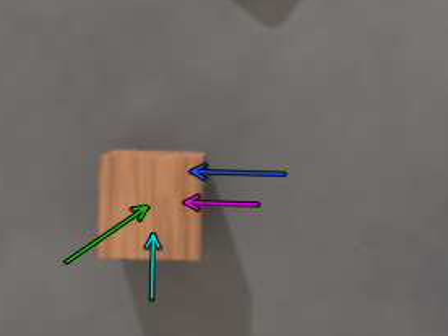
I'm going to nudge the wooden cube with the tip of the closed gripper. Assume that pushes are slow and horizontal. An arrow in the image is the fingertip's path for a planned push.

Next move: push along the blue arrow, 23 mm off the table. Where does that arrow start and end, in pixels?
From [284, 174] to [191, 171]

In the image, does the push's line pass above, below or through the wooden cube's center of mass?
Above it

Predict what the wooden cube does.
It slides, and turns counterclockwise by about 15° (seen from above).
